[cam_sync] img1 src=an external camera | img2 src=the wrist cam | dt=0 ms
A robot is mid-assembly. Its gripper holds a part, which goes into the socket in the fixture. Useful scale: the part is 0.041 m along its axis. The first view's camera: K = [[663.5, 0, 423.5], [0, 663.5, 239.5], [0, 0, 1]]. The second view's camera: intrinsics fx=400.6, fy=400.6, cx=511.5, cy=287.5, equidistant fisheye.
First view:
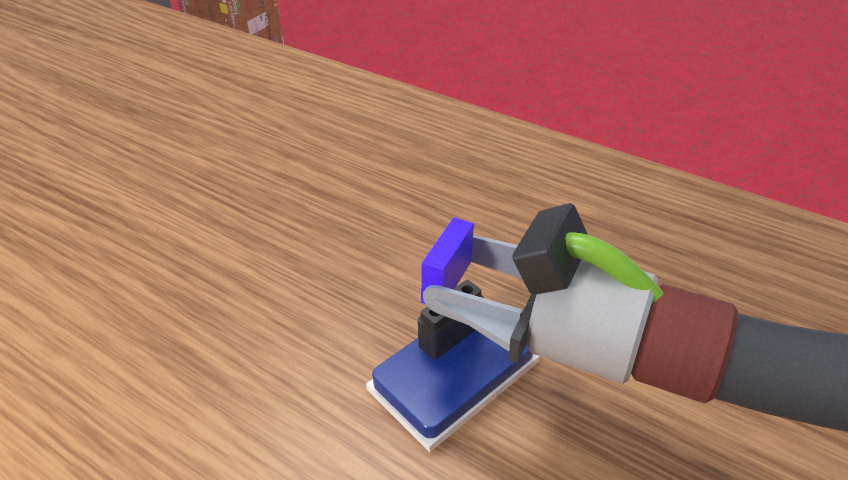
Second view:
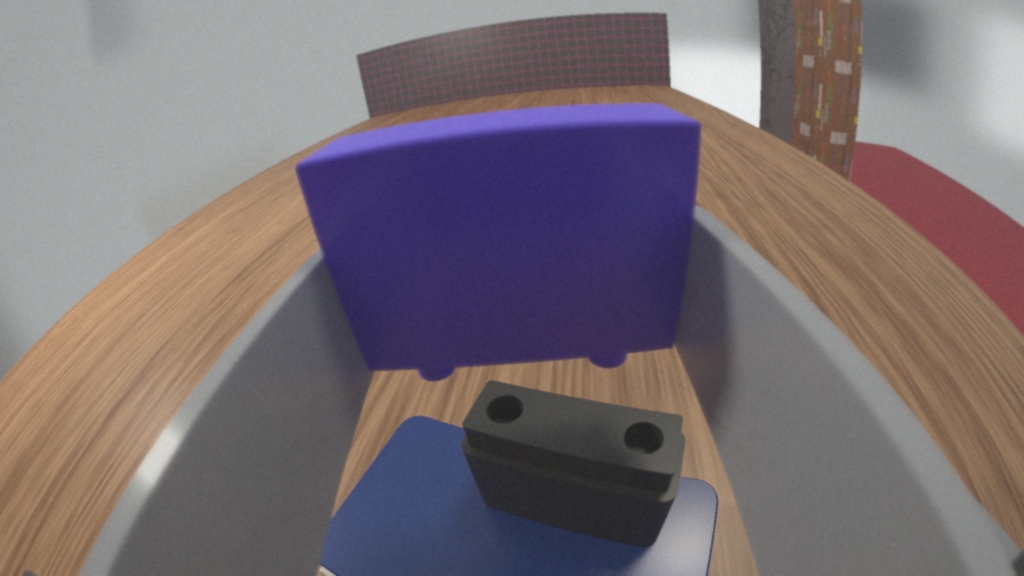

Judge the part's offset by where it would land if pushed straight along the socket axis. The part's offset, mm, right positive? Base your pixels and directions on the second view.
-8.2 mm
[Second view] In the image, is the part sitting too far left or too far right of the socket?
Left
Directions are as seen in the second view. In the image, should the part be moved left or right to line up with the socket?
Right
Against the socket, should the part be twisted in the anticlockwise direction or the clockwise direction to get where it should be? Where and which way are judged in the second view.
clockwise
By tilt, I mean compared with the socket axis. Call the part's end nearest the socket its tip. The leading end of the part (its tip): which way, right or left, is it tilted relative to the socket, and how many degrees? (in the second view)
Left, 2°
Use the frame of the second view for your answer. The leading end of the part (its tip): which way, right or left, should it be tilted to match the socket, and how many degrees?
Right, 2°
